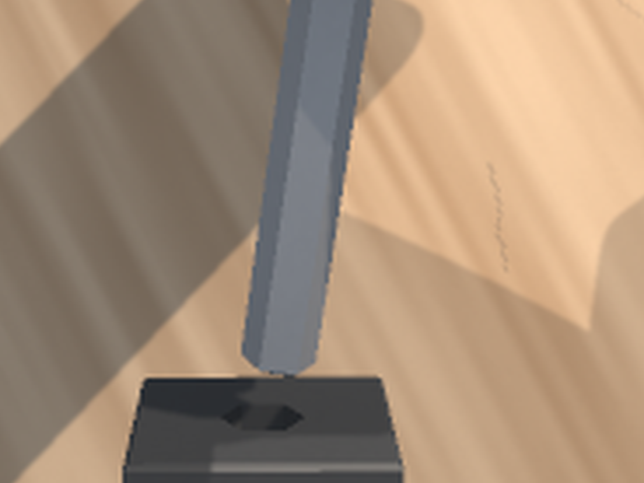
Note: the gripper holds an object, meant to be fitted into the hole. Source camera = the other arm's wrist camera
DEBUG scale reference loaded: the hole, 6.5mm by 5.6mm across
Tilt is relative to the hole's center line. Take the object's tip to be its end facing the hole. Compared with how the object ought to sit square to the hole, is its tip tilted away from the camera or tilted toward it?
Away from the camera
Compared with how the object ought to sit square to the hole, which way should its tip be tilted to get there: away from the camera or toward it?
Toward it
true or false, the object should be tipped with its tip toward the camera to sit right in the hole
true
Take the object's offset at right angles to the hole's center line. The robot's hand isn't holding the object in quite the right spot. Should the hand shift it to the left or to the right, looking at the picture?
It should shift it to the left.
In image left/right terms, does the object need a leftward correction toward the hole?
Yes
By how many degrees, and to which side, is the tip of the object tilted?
8° to the left
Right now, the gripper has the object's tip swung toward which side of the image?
Left
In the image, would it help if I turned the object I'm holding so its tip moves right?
Yes
